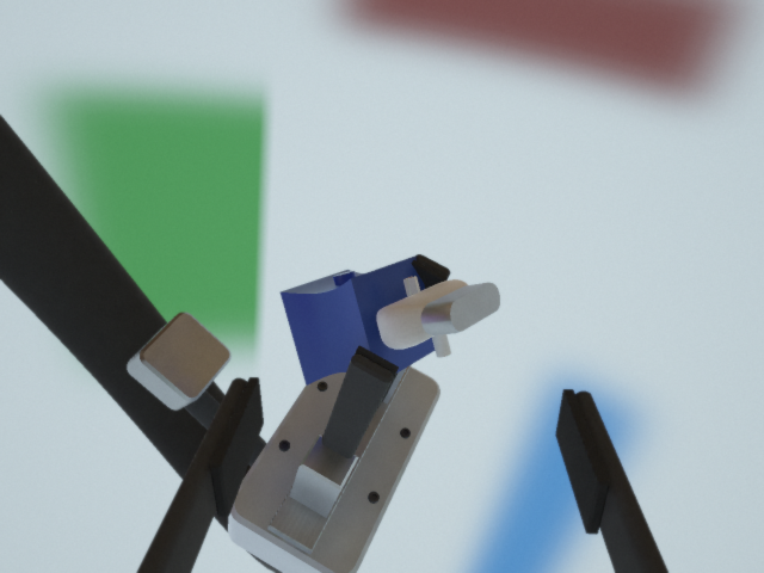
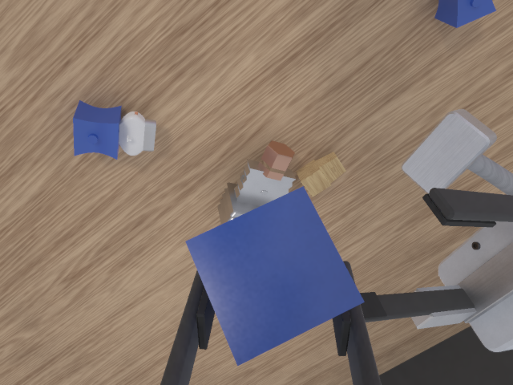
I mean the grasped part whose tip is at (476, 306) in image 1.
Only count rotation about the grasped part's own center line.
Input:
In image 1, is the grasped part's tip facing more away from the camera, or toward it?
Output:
toward
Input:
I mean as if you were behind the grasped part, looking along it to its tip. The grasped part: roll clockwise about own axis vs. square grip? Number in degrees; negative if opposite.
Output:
-28
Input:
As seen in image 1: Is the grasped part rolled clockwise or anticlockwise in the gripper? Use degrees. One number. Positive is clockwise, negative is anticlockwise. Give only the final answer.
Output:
28
